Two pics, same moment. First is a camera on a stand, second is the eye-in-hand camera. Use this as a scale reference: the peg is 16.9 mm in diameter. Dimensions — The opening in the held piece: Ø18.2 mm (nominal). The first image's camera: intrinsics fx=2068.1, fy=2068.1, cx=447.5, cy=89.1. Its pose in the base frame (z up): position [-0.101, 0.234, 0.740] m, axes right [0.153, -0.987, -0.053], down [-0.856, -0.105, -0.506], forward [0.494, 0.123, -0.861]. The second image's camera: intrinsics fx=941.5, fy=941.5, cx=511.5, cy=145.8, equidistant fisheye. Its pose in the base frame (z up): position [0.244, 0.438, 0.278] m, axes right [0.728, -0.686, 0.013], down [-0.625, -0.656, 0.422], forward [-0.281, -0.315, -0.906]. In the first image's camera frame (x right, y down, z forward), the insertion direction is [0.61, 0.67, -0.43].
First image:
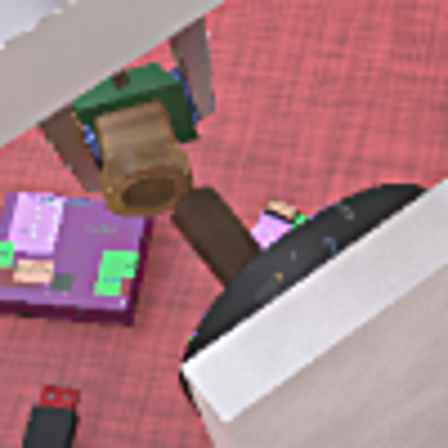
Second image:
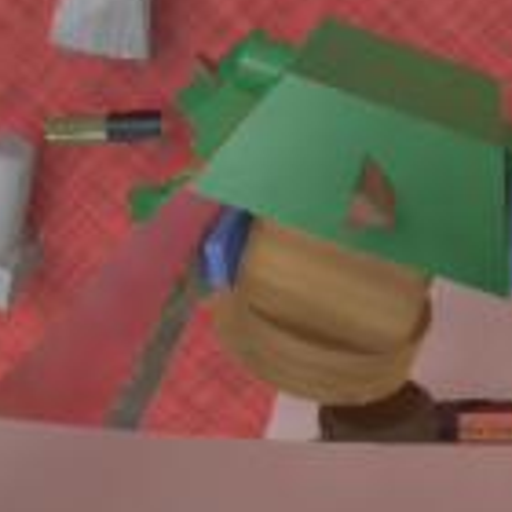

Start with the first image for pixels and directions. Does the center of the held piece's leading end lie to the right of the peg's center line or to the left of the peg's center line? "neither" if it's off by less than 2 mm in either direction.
Left
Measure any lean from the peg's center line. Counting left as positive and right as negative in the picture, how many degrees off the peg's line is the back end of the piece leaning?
-21°
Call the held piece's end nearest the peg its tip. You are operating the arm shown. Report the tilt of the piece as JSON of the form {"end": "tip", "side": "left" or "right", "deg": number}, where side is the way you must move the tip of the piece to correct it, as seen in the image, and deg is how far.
{"end": "tip", "side": "right", "deg": 21}
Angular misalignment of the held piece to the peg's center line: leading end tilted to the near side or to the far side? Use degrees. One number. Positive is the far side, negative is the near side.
-5
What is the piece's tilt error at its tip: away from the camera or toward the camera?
The tip is off by 5° toward the camera.
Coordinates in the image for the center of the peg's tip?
(190, 201)
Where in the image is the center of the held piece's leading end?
(149, 193)
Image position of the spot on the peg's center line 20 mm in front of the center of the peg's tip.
(154, 157)
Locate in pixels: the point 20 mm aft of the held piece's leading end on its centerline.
(137, 140)
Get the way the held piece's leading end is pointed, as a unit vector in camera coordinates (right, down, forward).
[0.28, 0.80, -0.53]
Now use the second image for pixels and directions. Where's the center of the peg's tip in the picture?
(375, 400)
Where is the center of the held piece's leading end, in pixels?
(311, 333)
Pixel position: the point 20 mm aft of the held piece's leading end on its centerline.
(354, 211)
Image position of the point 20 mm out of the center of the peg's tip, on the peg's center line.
(363, 281)
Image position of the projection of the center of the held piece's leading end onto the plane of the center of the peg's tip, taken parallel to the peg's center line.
(320, 395)
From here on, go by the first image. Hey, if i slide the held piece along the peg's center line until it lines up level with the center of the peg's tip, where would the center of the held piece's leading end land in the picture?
(169, 217)
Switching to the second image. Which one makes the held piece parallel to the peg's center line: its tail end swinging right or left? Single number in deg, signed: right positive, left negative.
-21
